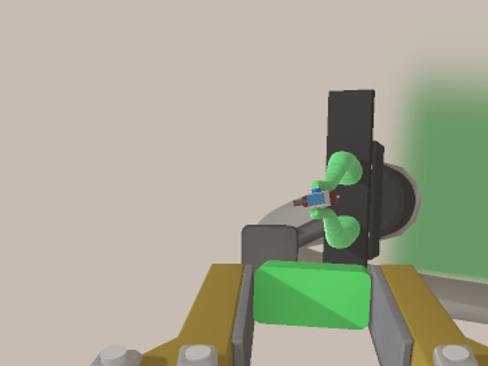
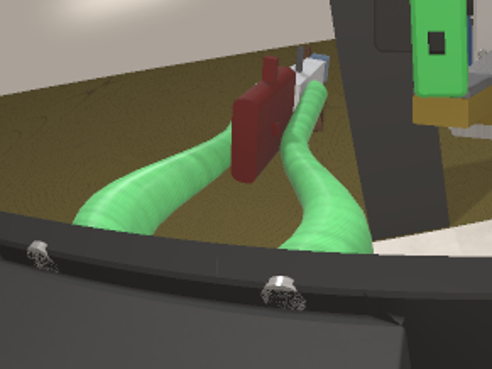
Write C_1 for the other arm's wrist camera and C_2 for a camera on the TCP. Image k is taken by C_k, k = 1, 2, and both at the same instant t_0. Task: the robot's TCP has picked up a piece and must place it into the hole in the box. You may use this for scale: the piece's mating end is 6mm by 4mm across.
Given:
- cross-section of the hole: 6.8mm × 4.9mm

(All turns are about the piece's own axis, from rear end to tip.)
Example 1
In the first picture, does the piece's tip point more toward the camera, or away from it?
Toward
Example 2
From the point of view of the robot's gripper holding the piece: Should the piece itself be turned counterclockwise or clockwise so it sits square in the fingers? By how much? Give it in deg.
10.2 degrees counterclockwise
